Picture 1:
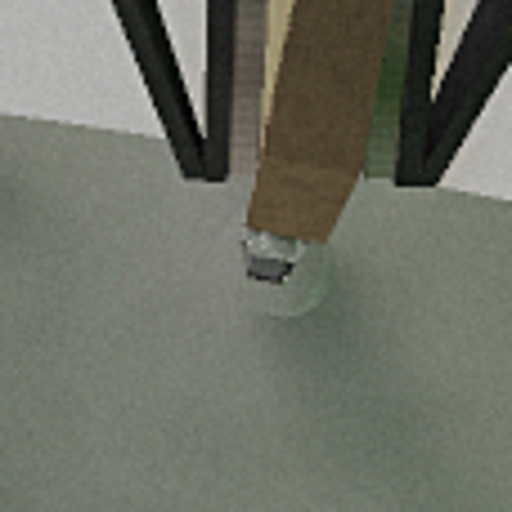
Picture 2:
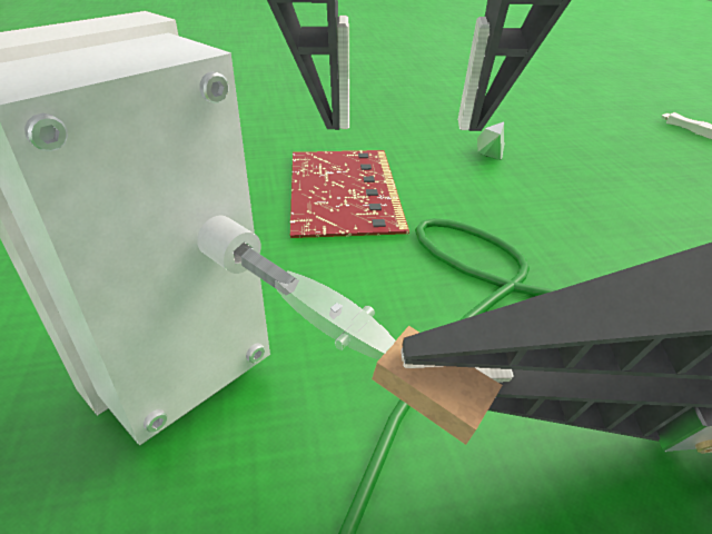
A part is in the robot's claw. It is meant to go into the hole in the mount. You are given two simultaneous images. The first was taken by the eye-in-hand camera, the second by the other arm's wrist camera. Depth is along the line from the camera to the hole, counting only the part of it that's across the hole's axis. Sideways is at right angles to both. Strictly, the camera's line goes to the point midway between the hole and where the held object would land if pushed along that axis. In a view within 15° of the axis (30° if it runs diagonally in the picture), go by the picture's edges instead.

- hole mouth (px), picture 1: [269, 257]
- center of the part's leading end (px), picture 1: [267, 256]
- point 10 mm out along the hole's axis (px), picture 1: [252, 247]
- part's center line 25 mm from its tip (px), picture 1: [287, 198]
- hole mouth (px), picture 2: [242, 253]
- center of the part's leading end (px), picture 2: [247, 256]
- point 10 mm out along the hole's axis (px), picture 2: [271, 272]
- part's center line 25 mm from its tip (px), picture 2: [335, 315]
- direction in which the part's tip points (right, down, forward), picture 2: [-0.80, -0.49, 0.33]
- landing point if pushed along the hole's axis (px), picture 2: [242, 253]
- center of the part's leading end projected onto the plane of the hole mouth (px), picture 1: [270, 257]
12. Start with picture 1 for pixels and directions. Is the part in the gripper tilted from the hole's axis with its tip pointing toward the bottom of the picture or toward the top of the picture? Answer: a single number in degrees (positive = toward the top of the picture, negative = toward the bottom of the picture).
-6
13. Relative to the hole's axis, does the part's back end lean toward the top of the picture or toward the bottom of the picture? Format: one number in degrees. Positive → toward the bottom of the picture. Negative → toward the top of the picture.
-6
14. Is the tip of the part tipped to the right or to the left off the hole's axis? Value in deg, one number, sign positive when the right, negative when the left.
-12
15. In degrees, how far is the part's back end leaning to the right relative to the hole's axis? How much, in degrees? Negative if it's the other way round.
12
